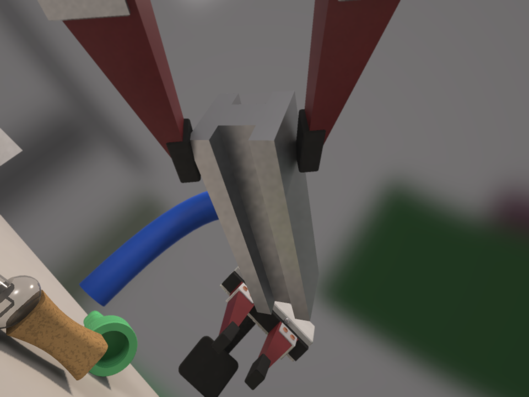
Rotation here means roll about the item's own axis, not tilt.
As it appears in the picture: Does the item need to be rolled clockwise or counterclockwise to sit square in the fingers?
counterclockwise
